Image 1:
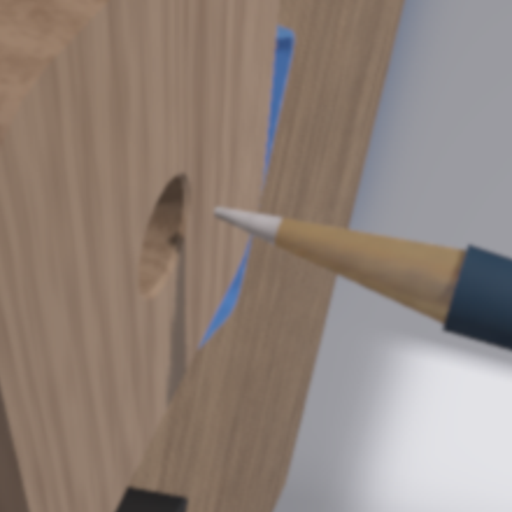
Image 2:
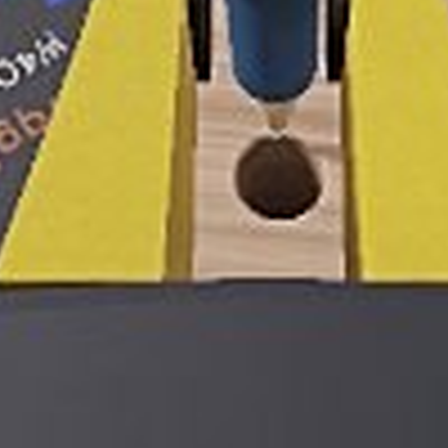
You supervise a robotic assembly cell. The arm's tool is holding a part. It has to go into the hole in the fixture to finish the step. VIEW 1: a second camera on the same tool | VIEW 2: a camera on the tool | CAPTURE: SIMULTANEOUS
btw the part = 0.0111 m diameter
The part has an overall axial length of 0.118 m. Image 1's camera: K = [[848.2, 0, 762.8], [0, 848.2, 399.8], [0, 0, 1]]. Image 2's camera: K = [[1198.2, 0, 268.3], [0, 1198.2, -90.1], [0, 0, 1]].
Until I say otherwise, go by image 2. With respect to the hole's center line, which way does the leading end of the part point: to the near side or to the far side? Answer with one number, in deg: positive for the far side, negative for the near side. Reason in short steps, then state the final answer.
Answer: If it were straight, the part would be seen about 23° from end-on
It's seen about 21° from end-on
Its tail end leans 23 - 21 = 2° to the near side, so its leading end points to the far side
So: 2

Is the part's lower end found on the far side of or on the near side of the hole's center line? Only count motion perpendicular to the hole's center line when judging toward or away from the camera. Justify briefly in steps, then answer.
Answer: Image 2: leading end at (277, 136), hole at (280, 175)
Image 1: leading end at (215, 211), hole at (165, 236)
Let g be the gap along the axis, d the offset away from image 2's camera, and s the offset to the right in image 2
s ≈ -0.5 mm
In image 2 it looks 5.7 mm out along the axis: 0.35 g + 0.94 d = 5.7
In image 1 it looks 3.7 mm out along the axis: 0.97 g + 0.14 d + 0.19 s = 3.7
Solving: g = 3.2 mm, d = 4.9 mm
So: Far side

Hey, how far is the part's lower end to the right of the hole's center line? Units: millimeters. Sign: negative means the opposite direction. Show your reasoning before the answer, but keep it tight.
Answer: Leading end at (277, 136), hole at (280, 175)
Gap along the axis ≈ 3.2 mm
Pushed straight in, it lands at (277, 144)
Its miss has a component of 3.7 px left
Scale that way ≈ 6.72 px/mm
Offset = 3.7 / 6.72 = 0.6 mm
So: -0.6
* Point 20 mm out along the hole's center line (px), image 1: (364, 293)
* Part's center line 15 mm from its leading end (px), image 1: (358, 256)
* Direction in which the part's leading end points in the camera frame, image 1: [-0.89, -0.28, -0.35]
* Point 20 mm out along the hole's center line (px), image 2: (281, 121)
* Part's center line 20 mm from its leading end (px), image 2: (275, 82)
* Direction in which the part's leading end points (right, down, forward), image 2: [0.02, 0.52, 0.85]
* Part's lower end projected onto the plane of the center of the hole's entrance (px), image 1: (183, 201)
